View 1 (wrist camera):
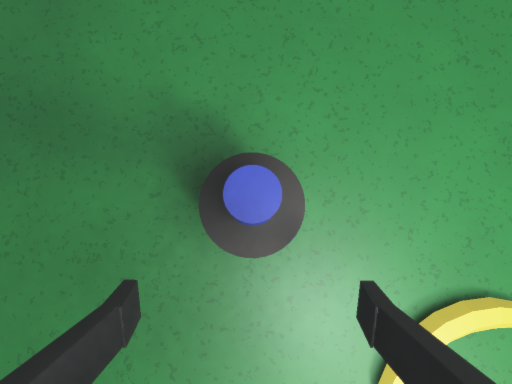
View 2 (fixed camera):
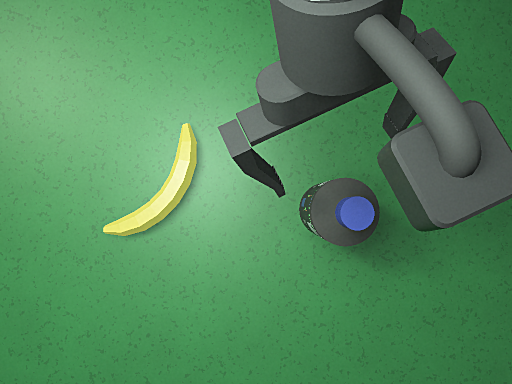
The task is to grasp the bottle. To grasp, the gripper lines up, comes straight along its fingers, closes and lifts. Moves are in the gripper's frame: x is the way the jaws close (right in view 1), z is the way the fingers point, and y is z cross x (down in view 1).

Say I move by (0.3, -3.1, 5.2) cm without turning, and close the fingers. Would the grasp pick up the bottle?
Yes

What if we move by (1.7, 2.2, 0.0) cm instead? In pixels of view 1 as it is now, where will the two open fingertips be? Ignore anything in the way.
(181, 340) and (390, 340)

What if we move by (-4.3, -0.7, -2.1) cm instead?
(2, 315) and (263, 315)
